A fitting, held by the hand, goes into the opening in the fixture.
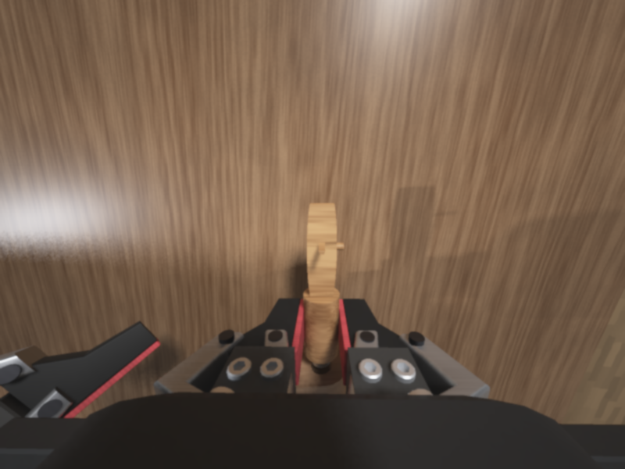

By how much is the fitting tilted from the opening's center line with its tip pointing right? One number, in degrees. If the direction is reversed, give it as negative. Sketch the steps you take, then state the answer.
Tip at [321, 360]
50 mm back along its center line: [321, 249]
If it were straight, that would be at [312, 249]
The difference has a component of 9.7 px right
At about 2.68 px/mm, that's 9.7 / 2.68 = 3.6 mm
Its back end leans asin(3.6 / 50) = 4° that way, so its tip points left
Final answer: -4
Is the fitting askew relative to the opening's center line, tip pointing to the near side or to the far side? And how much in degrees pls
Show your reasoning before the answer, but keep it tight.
If it were straight, the fitting would be seen about 45° from end-on
It's seen about 45° from end-on
Its back end leans 45 - 45 = 0°
Final answer: 0°
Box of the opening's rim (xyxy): [311, 357, 331, 374]
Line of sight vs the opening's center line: 44°
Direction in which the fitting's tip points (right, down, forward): [-0.01, 0.97, 0.23]
